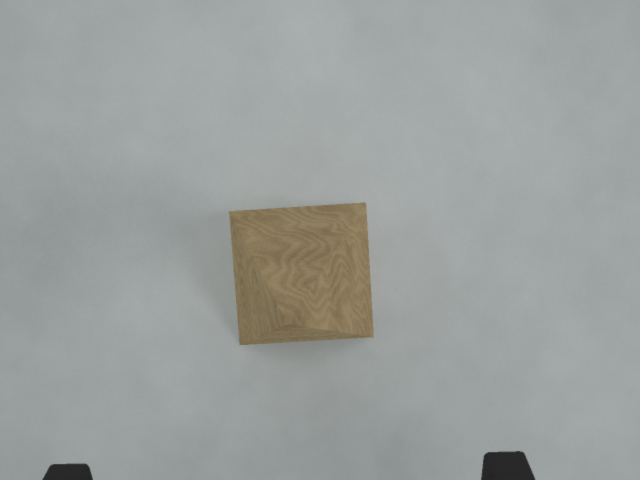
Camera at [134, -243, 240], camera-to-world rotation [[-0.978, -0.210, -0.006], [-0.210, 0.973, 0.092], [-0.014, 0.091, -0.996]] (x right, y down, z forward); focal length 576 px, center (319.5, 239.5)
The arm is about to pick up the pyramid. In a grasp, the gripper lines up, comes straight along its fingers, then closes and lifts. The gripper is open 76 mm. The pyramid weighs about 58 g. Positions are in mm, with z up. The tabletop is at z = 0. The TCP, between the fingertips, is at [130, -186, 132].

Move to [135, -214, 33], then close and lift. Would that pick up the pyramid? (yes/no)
yes

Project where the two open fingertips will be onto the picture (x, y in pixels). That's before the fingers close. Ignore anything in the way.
[204, 266] and [413, 259]

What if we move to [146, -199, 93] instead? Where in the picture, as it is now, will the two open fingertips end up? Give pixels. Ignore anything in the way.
[101, 345] and [391, 336]

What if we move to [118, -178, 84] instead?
[199, 429] and [470, 421]
